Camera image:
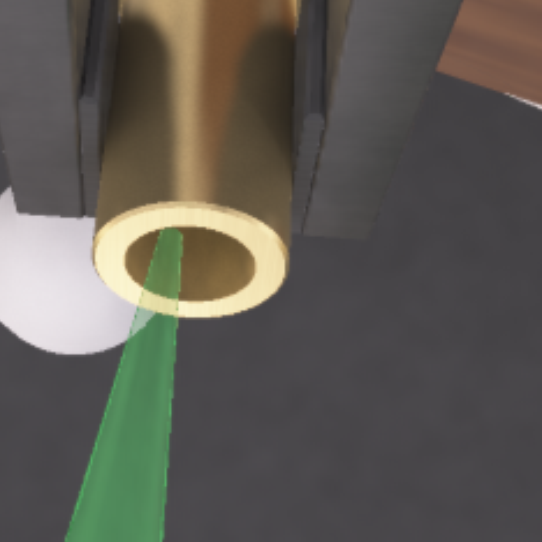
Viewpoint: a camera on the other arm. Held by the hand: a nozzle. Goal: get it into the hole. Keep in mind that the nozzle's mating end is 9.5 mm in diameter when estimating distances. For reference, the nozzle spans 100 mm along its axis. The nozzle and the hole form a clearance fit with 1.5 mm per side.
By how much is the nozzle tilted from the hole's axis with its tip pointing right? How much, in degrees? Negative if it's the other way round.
4

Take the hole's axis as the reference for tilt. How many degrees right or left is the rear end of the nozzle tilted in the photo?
4° left.

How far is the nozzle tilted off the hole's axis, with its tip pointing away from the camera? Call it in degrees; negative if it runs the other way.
2

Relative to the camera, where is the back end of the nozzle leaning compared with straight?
Toward the camera

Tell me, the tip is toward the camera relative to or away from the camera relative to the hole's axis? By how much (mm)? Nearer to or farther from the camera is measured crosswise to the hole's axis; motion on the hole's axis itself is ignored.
Toward, 12 mm

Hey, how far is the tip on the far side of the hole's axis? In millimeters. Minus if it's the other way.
-12
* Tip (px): (171, 234)
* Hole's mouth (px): (190, 265)
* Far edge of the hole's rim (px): (186, 301)
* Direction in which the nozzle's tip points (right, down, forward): [0.13, -0.75, 0.64]
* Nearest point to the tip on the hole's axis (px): (186, 313)
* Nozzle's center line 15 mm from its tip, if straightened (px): (158, 388)
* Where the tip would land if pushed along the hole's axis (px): (175, 185)
